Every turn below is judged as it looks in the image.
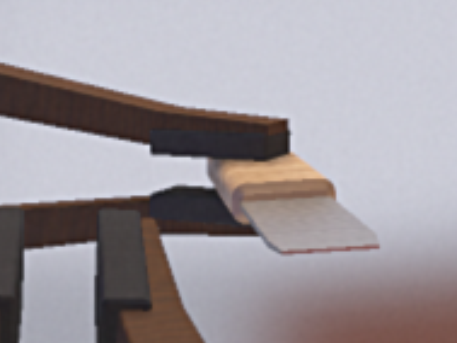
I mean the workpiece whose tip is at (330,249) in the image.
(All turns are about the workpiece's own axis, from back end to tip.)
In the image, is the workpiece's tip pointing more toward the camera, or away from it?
Toward
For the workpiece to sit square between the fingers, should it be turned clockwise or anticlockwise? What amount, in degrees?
3 deg clockwise
